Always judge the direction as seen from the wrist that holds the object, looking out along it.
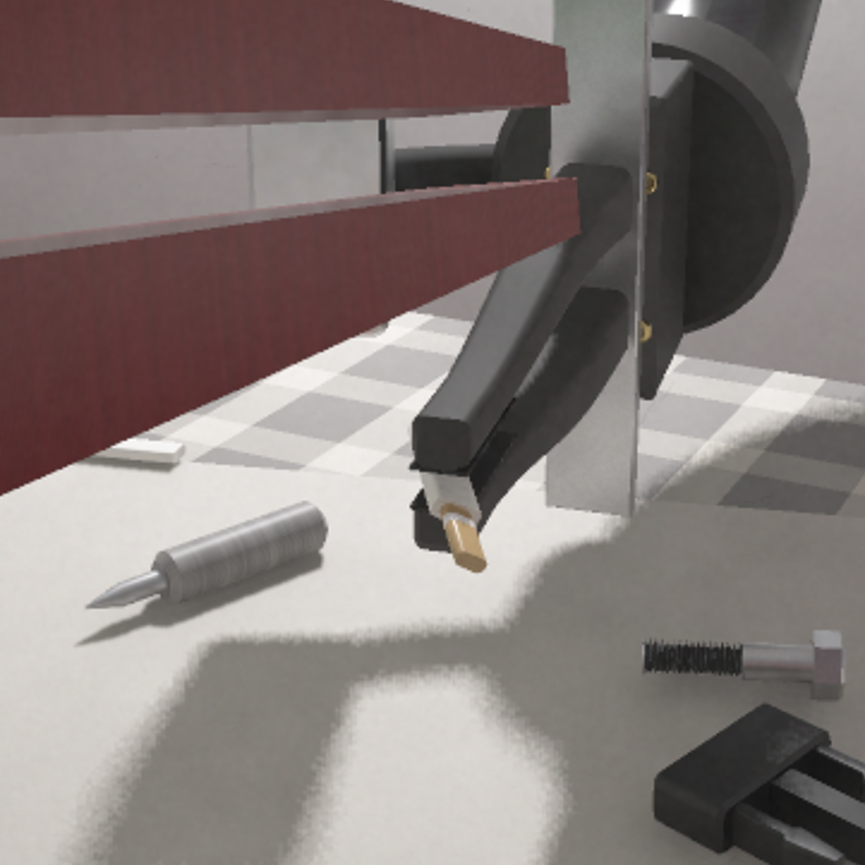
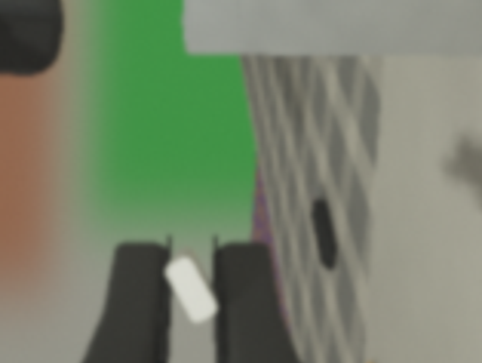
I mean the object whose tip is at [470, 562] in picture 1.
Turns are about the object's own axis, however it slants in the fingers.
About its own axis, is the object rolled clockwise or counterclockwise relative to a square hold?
counterclockwise

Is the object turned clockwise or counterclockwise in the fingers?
counterclockwise
